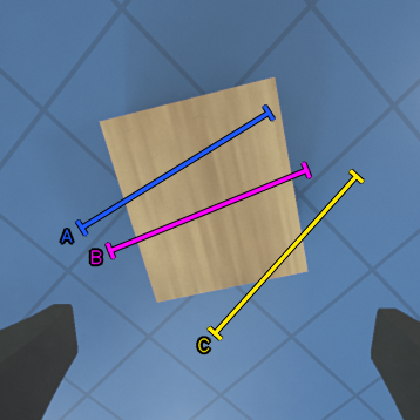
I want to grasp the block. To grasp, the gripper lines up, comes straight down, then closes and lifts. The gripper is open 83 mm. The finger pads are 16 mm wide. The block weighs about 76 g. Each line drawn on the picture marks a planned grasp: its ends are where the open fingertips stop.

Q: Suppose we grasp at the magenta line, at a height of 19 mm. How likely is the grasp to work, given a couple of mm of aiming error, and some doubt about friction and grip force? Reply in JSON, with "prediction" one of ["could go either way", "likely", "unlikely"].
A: {"prediction": "likely"}
